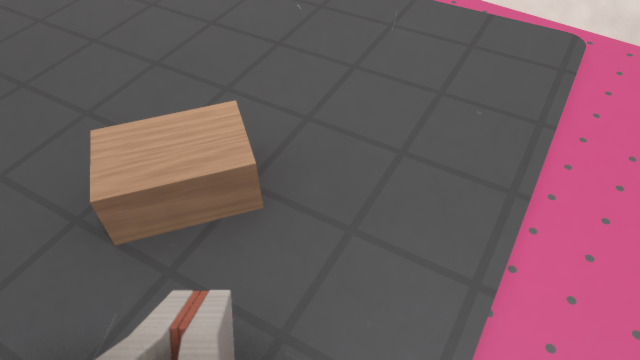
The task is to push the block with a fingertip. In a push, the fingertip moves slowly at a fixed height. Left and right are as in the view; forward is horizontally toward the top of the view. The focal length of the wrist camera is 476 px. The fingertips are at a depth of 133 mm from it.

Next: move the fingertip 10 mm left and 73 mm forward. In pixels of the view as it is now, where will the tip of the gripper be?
(209, 147)

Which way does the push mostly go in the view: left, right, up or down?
up

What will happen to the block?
It slides, and turns counterclockwise by about 35° (seen from above).

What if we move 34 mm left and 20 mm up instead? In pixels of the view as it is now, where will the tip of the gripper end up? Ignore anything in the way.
(50, 292)

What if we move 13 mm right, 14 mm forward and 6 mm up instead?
(252, 272)

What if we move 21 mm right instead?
(278, 326)

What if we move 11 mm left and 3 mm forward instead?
(165, 315)
